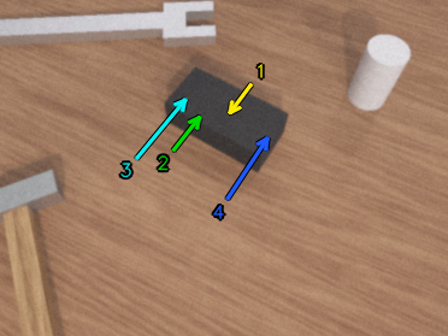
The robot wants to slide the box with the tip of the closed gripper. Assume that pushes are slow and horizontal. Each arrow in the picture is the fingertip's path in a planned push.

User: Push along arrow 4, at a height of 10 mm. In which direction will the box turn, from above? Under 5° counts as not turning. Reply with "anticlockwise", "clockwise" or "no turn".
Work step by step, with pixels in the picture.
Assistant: The push goes from [227, 198] to [267, 138].
In the picture, it goes mostly up.
The center of mass is at [225, 117].
The push's line passes right of the center of mass.
Pushing up, right of the center of mass, turns it counterclockwise.
Answer: anticlockwise
